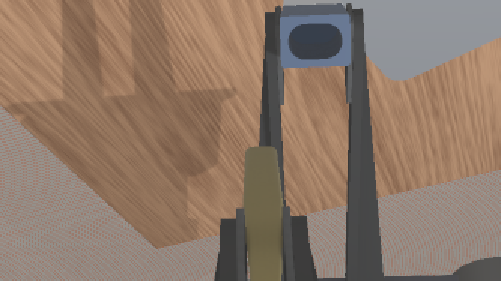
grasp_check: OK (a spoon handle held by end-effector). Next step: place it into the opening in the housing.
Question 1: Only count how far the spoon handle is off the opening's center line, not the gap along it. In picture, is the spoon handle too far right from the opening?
No
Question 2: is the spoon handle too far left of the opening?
yes
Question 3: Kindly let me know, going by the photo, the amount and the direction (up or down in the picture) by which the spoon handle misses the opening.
Down, 30.9 mm
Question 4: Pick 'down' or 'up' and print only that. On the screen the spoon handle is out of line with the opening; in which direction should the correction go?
up
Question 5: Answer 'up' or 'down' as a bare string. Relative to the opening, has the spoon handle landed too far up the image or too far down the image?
down
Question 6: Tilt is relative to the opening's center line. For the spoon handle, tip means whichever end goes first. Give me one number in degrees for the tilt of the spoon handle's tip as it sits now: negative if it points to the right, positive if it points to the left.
+3°
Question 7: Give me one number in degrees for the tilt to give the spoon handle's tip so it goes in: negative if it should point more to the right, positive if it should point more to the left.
-3°
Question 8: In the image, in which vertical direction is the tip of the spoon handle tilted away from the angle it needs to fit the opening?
Down
